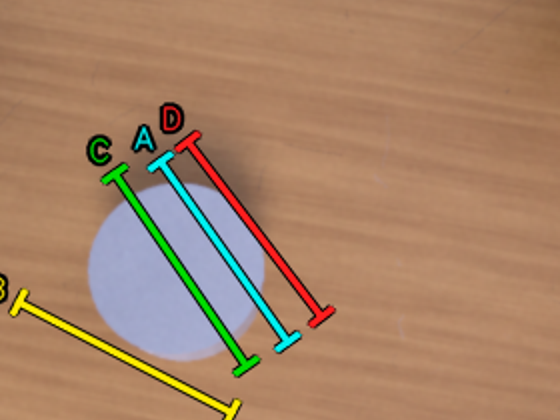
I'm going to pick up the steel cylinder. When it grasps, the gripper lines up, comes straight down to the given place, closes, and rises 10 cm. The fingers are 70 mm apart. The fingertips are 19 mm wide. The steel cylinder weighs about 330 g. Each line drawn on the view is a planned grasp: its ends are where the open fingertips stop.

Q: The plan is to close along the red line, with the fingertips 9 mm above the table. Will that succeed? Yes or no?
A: No
